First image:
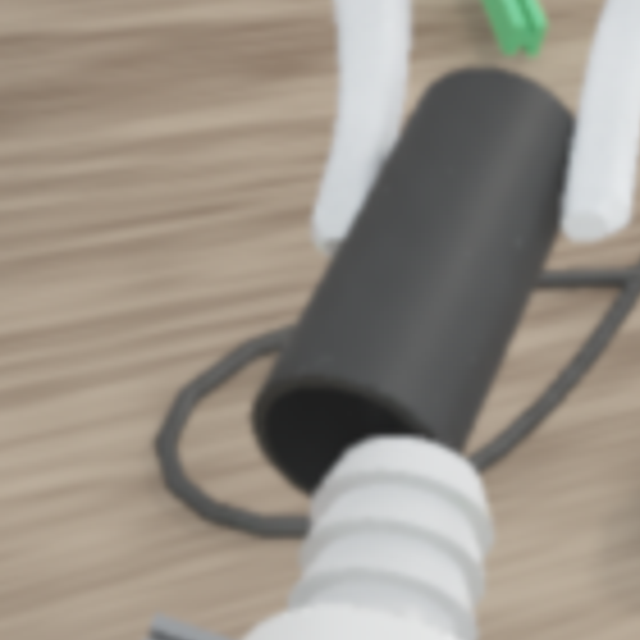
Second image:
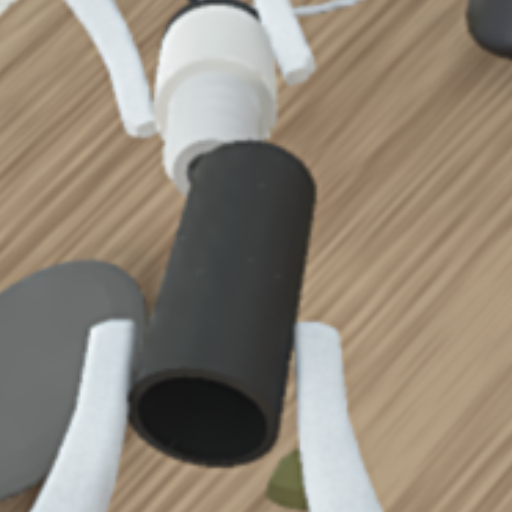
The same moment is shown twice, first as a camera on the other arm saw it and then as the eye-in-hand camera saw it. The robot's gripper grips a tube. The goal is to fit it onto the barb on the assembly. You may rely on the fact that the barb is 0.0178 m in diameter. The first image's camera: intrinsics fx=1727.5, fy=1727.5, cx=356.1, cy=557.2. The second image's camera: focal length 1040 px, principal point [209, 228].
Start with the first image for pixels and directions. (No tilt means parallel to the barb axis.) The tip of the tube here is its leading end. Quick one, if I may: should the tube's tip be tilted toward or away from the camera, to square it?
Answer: Away

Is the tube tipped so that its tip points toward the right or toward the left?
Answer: Its tip points toward the left.

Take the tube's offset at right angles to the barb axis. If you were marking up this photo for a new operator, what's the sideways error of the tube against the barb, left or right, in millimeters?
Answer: Left, 6.7 mm

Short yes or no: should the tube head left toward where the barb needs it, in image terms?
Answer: No

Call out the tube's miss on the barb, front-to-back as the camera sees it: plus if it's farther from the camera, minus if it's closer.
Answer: +3.4 mm
